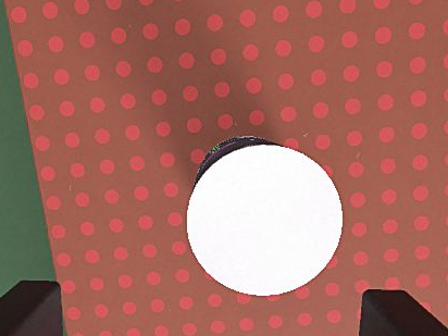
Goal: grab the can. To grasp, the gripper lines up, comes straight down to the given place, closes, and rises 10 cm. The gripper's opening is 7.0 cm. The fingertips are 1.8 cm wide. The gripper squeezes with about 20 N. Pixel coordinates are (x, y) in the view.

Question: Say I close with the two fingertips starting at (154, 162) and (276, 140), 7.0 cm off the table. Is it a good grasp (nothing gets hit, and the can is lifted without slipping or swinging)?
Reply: No
